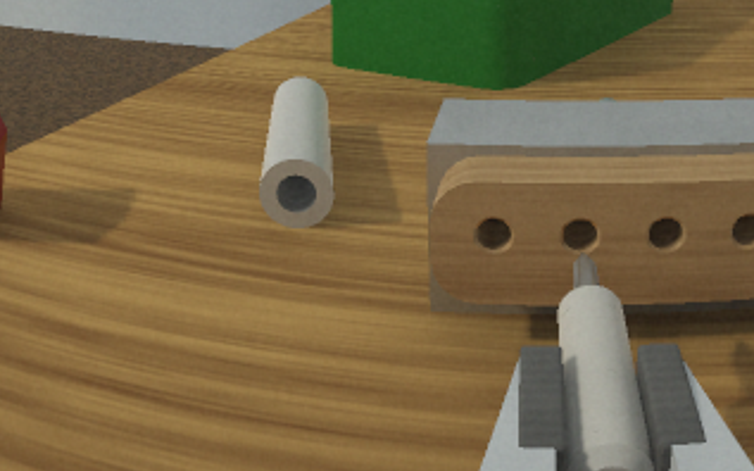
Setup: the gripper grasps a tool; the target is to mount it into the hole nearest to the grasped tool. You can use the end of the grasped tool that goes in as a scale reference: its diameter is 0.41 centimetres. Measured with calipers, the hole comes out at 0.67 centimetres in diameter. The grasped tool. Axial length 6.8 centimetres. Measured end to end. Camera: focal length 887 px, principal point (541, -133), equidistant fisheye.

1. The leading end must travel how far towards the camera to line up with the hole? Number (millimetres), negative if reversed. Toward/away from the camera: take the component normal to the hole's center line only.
-0.7
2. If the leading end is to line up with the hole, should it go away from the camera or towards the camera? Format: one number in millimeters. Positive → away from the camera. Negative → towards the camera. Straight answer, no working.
0.7
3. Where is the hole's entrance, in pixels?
(580, 236)
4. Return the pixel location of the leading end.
(583, 253)
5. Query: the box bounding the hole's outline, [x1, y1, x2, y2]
[563, 221, 597, 251]
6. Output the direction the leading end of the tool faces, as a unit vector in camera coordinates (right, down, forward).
[-0.01, 0.00, 1.00]
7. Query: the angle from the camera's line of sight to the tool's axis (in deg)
25
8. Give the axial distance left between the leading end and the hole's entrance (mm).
9.6
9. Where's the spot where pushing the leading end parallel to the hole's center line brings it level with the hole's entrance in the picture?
(580, 233)
